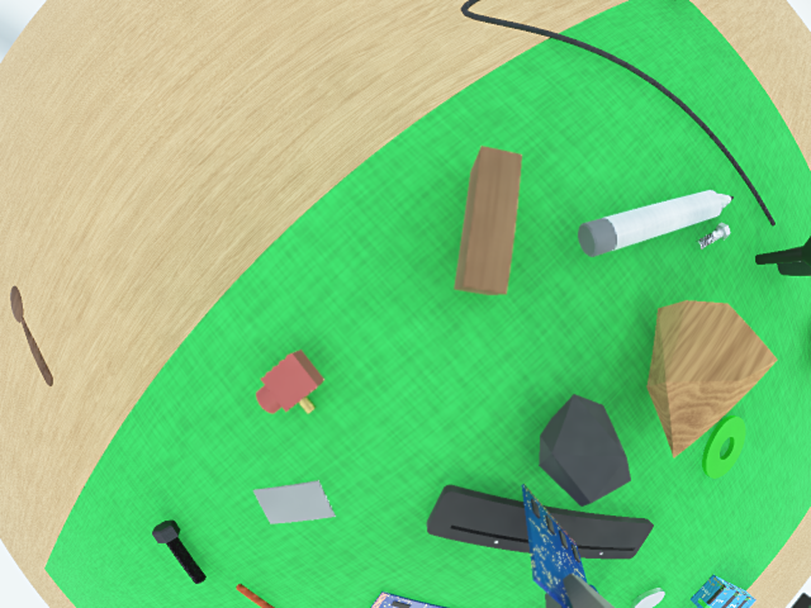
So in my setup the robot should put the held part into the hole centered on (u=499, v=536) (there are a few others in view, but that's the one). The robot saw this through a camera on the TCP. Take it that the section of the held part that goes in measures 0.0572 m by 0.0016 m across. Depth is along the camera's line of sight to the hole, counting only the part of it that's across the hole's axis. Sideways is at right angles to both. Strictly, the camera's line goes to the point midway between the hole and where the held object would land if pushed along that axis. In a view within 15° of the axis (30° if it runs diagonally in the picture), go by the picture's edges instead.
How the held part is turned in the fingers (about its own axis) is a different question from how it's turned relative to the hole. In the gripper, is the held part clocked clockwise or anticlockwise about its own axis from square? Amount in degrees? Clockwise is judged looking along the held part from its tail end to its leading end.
10 degrees clockwise
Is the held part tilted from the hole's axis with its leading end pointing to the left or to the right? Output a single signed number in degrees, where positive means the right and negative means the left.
11
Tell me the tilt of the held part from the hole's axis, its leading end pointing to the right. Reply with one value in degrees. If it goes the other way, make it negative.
11
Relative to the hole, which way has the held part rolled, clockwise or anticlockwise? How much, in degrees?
30 degrees clockwise
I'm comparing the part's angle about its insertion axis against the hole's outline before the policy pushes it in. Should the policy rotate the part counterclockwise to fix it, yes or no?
Yes.
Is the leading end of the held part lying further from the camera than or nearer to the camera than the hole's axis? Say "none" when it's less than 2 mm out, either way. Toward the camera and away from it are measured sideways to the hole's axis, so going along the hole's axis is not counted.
none
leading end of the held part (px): (550, 516)
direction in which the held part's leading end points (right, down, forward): [0.20, -0.02, 0.98]
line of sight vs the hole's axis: 42 degrees
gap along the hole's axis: 4.8 mm
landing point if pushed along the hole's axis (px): (547, 511)
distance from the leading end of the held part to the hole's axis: 29.9 mm
